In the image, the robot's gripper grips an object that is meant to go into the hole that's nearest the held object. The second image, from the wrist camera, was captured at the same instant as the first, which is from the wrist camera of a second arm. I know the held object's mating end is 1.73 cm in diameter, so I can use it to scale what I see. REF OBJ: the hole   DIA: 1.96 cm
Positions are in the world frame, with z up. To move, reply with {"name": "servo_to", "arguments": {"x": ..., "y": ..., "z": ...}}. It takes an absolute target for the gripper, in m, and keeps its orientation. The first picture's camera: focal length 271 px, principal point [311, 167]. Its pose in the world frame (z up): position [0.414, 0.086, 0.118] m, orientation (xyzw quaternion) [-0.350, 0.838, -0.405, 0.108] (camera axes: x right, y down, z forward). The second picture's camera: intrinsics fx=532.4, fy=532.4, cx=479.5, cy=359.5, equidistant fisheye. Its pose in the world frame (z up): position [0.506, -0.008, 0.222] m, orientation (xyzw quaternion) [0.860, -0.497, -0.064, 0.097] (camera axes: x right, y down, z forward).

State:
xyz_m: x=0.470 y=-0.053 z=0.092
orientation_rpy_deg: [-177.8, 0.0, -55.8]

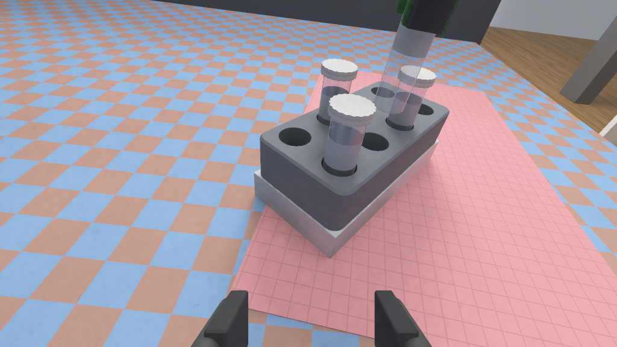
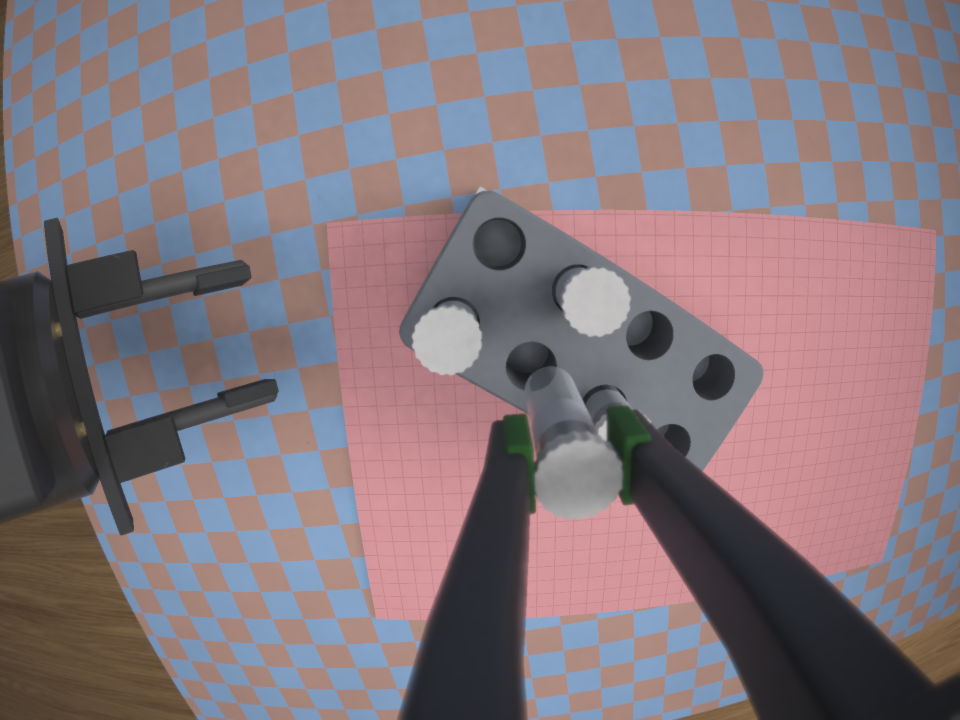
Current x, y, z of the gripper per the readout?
x=0.470 y=-0.053 z=0.092

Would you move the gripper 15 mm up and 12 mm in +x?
{"name": "servo_to", "arguments": {"x": 0.482, "y": -0.053, "z": 0.107}}
